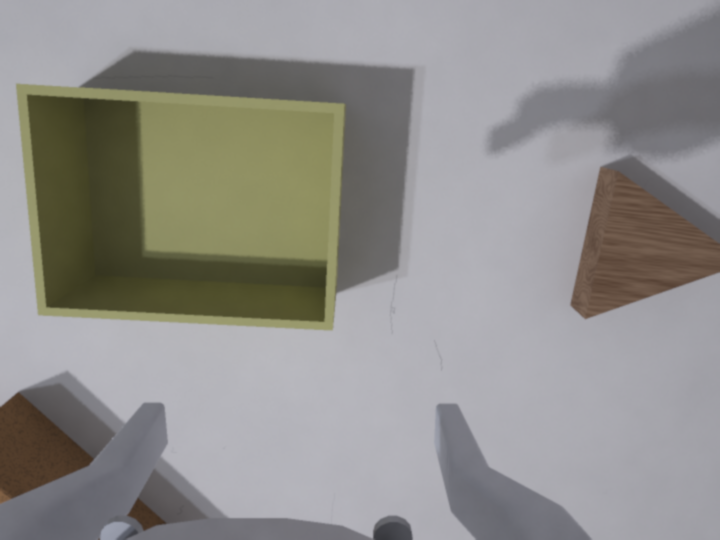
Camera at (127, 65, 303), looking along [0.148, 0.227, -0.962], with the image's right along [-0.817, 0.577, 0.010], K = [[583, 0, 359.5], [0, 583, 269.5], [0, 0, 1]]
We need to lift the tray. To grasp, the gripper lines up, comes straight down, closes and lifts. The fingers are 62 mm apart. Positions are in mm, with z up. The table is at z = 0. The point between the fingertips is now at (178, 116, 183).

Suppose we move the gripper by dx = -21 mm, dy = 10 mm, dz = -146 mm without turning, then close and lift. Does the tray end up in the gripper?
Yes

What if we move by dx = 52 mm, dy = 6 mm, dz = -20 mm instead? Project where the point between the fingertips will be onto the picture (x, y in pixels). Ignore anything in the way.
(169, 500)

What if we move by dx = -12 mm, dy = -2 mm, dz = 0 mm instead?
(335, 390)
